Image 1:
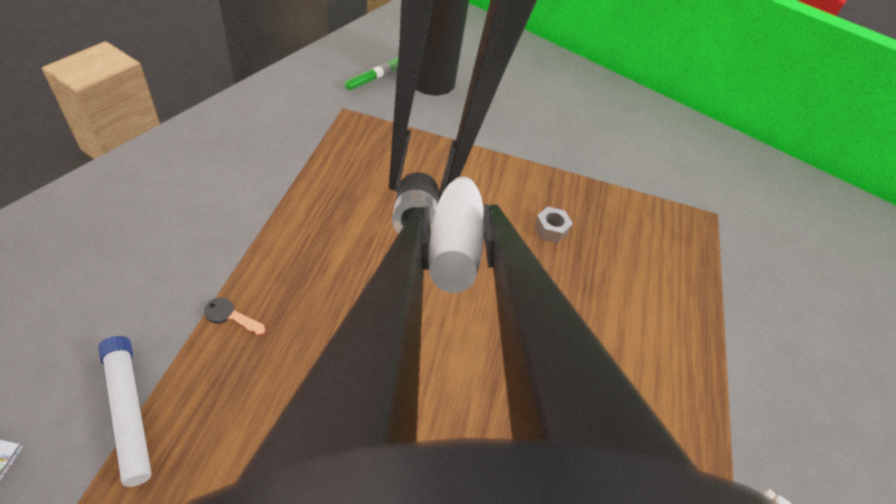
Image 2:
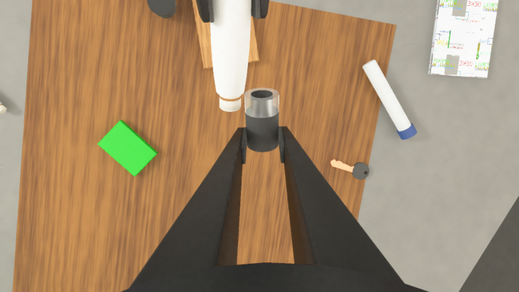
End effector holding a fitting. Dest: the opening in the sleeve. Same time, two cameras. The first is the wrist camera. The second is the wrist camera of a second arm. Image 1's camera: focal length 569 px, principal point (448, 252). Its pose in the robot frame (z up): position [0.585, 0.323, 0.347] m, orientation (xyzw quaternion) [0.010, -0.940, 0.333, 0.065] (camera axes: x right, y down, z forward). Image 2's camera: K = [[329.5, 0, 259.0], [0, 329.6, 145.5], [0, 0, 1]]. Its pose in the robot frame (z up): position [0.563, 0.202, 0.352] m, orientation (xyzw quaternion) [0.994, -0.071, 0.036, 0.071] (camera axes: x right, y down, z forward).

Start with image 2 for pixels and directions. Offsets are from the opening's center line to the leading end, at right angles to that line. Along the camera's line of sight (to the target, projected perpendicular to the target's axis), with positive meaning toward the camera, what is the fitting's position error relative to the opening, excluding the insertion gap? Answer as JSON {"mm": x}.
{"mm": 13}

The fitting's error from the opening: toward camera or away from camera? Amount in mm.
Toward camera, 13 mm.

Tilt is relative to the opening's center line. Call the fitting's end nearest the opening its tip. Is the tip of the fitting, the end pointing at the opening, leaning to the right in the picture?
No

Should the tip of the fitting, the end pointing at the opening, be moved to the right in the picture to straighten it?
Yes

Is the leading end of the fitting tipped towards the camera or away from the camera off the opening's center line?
away

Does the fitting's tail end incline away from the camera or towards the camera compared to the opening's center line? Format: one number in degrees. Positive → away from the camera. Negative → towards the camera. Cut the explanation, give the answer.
-4
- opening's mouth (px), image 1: (415, 220)
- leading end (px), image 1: (462, 189)
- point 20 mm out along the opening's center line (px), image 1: (411, 250)
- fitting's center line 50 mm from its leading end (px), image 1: (454, 256)
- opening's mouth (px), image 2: (261, 93)
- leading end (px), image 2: (230, 106)
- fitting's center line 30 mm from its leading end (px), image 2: (230, 24)
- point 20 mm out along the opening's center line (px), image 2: (260, 44)
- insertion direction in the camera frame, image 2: [0.02, 0.86, 0.51]
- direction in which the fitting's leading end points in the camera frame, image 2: [-0.05, 0.83, 0.56]
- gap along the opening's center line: 1 mm
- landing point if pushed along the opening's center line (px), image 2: (230, 108)
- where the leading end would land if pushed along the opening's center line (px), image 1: (462, 188)

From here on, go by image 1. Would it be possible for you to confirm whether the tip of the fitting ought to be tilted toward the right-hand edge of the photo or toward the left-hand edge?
It ought to be tilted toward the left-hand edge.

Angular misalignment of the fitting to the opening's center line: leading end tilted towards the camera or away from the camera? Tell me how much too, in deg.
away, 4 degrees
